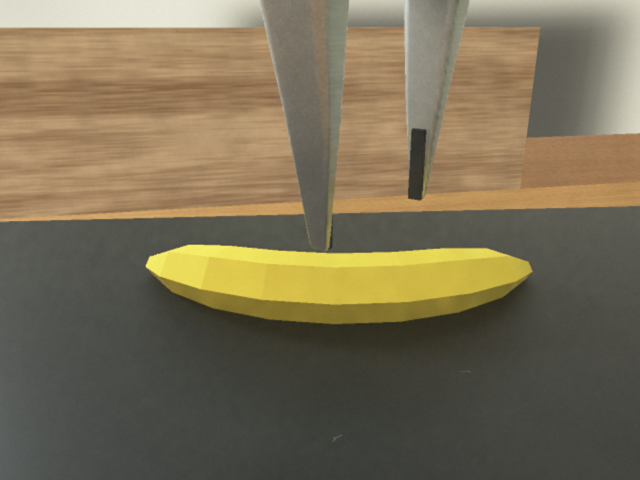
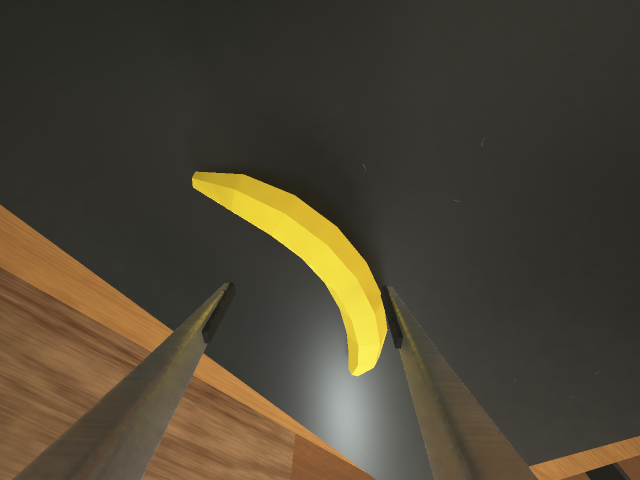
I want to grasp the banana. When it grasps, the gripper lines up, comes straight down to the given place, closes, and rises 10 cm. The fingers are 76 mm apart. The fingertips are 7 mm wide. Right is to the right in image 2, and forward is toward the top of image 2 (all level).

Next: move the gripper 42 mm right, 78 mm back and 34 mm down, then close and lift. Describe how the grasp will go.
It's held firmly, and lifts cleanly.

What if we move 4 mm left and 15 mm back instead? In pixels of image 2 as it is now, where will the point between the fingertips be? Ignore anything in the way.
(300, 311)

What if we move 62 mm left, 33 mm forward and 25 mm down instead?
(200, 210)

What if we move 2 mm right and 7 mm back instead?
(311, 299)

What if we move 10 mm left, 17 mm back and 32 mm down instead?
(296, 279)

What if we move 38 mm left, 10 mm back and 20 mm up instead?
(225, 330)

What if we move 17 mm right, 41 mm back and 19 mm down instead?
(337, 321)

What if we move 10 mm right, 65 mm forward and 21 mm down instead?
(329, 152)
